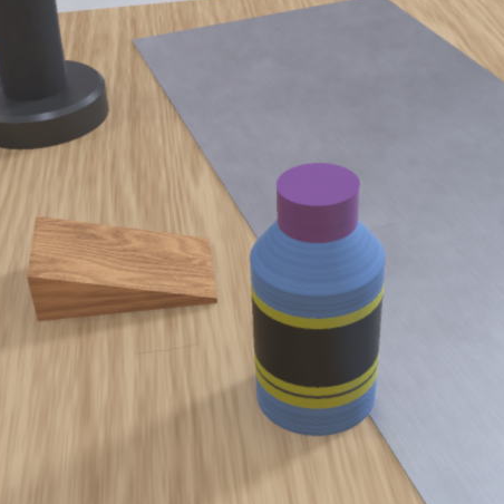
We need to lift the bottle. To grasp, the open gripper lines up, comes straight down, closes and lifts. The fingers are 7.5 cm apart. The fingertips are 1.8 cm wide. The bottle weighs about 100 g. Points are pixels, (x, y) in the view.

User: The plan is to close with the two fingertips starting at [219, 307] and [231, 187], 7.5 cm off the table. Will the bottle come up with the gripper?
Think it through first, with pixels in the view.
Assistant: Way in: clear.
Between the pads: nothing. They close 0.4 cm to the side of it.
Answer: No
